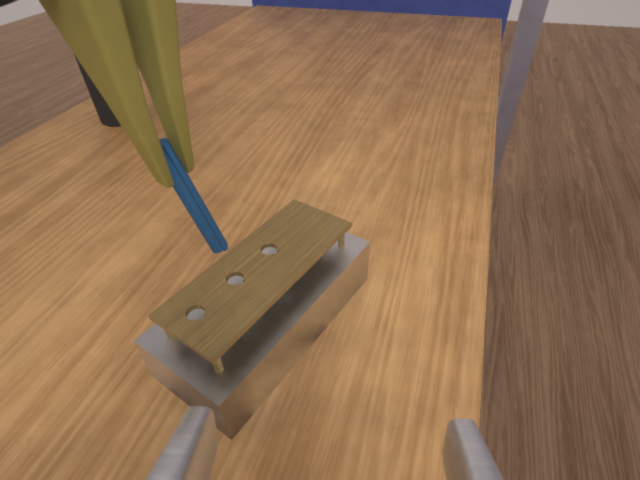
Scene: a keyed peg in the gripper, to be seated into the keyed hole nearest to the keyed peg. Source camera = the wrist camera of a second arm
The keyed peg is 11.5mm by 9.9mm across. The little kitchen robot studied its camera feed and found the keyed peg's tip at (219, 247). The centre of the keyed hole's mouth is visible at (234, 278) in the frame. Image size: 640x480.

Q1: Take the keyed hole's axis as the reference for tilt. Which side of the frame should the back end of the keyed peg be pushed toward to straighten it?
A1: Right
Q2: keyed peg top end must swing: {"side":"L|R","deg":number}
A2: {"side":"R","deg":14}
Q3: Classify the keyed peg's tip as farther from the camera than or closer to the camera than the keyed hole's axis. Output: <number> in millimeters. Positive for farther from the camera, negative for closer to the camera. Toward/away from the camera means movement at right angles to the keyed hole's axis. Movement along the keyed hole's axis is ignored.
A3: -2
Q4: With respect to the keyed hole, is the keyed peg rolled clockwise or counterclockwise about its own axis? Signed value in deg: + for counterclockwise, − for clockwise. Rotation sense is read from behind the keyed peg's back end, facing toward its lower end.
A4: -1
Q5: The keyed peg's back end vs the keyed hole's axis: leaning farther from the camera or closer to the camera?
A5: farther
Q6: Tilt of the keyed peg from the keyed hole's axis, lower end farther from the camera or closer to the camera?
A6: closer
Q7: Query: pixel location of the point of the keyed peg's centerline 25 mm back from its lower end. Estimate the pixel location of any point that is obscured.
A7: (200, 214)
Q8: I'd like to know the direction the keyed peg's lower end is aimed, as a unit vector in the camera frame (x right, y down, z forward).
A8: [0.29, 0.74, 0.61]
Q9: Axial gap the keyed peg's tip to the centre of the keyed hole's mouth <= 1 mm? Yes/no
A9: no
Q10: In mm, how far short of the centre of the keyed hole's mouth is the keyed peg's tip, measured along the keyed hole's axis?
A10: 29 mm
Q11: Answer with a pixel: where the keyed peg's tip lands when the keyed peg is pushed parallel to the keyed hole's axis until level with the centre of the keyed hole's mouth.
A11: (228, 281)
